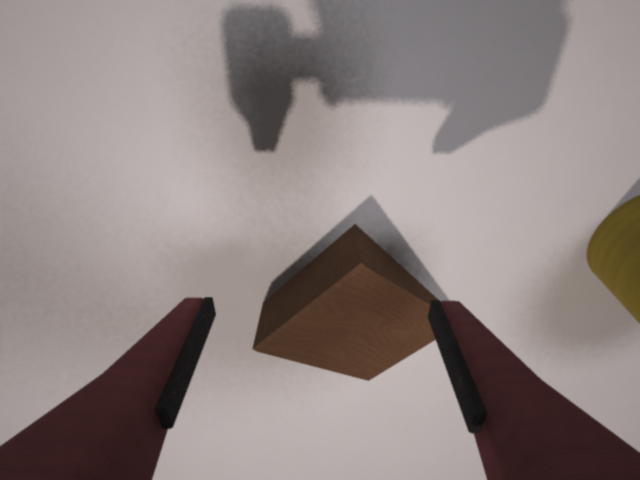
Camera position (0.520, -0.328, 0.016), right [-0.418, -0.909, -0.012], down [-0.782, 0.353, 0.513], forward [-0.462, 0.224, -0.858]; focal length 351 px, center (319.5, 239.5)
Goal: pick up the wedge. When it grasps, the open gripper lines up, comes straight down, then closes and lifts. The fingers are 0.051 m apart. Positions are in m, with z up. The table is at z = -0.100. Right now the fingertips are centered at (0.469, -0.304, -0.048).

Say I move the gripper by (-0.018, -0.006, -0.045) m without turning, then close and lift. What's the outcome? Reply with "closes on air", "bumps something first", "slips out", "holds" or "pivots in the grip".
slips out
